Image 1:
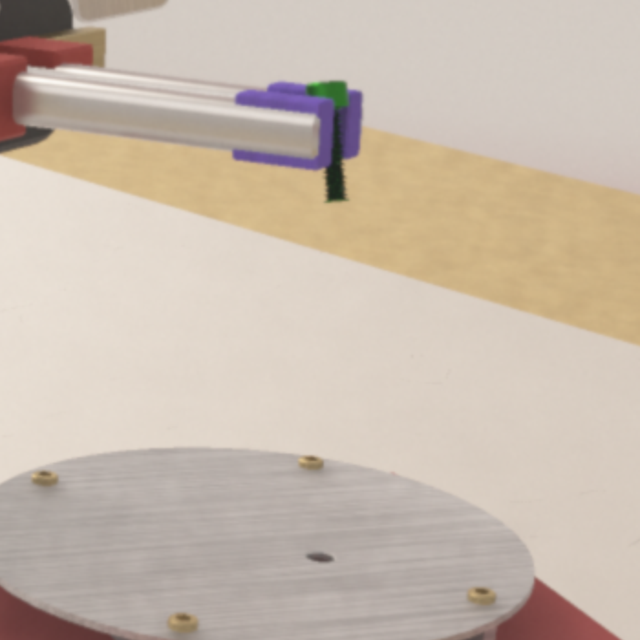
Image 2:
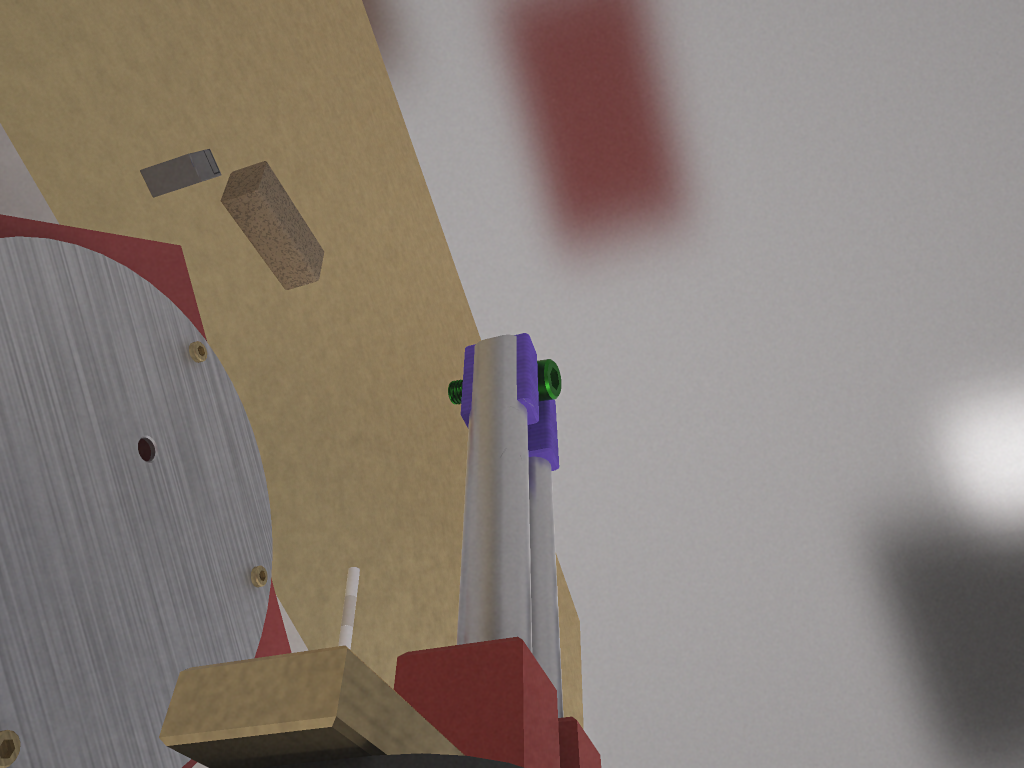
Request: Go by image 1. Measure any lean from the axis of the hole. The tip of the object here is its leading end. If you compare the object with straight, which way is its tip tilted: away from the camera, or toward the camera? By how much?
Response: Toward the camera, 11 degrees
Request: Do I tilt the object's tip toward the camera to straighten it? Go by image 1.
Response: No.
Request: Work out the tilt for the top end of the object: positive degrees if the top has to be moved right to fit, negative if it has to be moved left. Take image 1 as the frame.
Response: +11°
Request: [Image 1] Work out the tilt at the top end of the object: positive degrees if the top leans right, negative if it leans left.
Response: -11°
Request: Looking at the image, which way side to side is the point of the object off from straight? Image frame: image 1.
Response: Right
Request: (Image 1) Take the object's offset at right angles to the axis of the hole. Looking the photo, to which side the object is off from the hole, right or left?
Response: Left
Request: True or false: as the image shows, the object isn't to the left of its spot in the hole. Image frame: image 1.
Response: False
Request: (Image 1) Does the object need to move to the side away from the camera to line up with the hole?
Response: Yes
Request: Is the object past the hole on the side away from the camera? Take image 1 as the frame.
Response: No
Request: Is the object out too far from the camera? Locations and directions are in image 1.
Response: No
